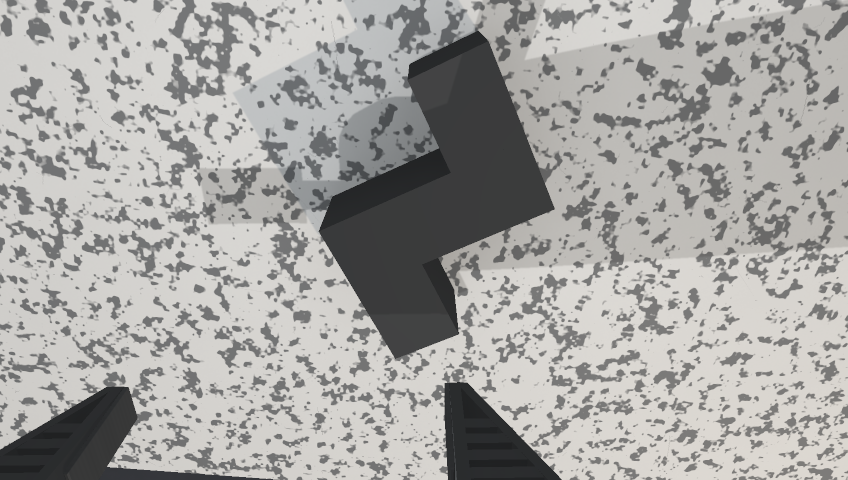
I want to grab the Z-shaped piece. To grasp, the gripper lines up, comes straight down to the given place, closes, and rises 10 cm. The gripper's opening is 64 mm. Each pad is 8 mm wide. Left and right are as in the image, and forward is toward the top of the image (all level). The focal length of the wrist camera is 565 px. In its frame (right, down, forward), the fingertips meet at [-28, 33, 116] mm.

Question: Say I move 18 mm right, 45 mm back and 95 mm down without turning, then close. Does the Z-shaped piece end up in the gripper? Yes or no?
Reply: No

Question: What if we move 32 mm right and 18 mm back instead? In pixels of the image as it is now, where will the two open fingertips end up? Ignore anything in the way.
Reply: [295, 464] and [586, 461]

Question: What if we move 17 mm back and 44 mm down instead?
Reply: [216, 343] and [437, 340]
